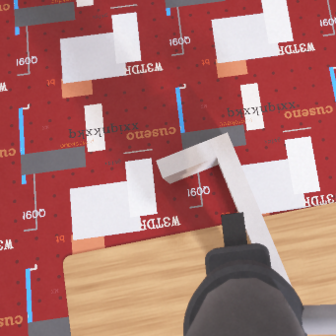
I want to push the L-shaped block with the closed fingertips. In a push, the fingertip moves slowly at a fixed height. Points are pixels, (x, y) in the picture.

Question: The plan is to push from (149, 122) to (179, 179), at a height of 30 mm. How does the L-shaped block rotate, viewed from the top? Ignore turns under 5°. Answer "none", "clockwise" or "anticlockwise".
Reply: anticlockwise
